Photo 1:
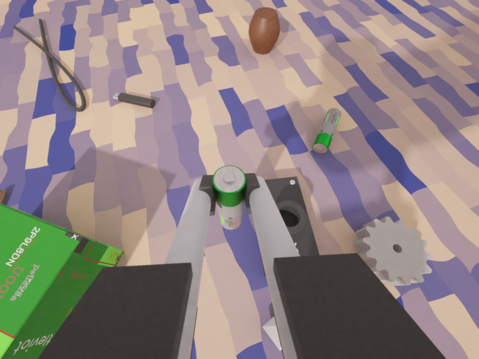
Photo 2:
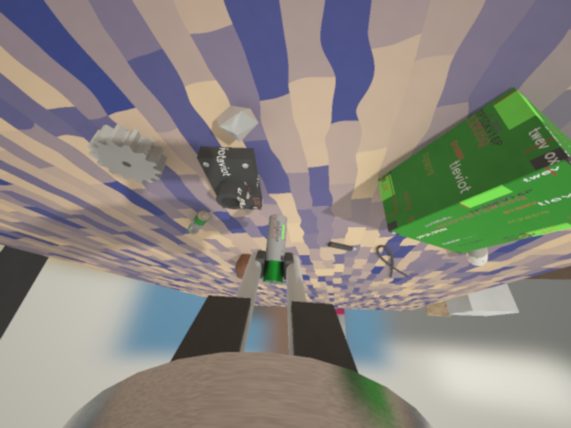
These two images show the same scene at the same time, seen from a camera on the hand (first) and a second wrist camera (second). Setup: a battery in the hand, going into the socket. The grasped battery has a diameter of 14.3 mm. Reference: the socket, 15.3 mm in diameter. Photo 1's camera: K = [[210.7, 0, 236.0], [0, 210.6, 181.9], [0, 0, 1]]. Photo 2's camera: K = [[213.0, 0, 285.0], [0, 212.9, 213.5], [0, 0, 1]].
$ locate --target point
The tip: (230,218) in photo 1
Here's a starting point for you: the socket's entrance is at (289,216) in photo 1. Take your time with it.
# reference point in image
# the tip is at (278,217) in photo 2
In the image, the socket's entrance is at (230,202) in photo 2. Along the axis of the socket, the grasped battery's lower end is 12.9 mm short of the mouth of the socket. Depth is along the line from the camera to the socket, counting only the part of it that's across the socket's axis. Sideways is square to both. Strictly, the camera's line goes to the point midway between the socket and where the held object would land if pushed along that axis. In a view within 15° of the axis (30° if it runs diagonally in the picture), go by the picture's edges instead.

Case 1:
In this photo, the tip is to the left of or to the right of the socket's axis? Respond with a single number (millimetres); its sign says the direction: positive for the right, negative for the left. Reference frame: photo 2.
39.5
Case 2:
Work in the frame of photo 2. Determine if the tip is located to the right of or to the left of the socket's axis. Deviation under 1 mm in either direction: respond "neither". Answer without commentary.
right
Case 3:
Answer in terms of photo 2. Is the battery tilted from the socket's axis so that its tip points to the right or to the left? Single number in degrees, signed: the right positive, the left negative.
0
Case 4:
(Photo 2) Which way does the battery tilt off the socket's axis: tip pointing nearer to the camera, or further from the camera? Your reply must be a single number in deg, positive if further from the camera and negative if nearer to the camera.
-2
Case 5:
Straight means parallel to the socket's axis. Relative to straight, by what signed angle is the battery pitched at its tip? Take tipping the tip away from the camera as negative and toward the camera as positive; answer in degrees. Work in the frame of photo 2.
+2°
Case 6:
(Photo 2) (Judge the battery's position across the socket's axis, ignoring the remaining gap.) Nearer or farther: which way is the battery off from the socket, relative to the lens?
Nearer
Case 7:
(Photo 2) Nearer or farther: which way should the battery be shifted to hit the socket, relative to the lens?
Farther
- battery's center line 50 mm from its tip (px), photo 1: (229,178)
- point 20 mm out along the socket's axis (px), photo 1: (296,205)
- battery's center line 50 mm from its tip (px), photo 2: (272,282)
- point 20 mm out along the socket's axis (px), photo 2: (226,224)
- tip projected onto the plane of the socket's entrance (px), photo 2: (279,203)
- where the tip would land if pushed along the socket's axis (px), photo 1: (231,224)
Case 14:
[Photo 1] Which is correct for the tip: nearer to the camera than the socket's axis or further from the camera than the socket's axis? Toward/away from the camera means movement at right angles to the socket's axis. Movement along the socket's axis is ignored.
nearer
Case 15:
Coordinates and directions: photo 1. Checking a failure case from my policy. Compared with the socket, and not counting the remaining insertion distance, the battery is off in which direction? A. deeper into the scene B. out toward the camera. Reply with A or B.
B
